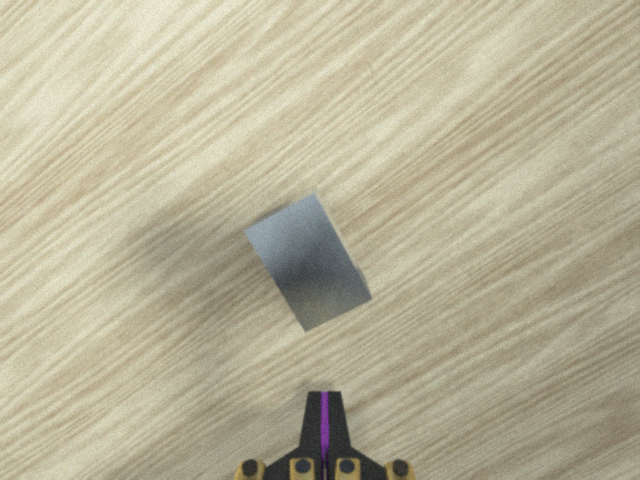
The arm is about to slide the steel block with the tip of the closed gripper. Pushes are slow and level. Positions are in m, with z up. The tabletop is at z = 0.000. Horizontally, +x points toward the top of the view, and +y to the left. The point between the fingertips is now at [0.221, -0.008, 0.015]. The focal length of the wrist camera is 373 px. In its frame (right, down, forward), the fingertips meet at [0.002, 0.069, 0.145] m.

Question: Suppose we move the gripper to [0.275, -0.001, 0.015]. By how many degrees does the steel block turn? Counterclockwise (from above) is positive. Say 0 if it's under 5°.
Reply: -17
